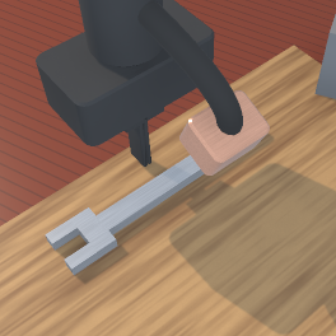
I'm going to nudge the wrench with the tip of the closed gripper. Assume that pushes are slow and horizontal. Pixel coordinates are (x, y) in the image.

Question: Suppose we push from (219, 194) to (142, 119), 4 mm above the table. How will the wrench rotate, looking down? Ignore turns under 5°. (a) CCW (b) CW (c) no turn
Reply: a
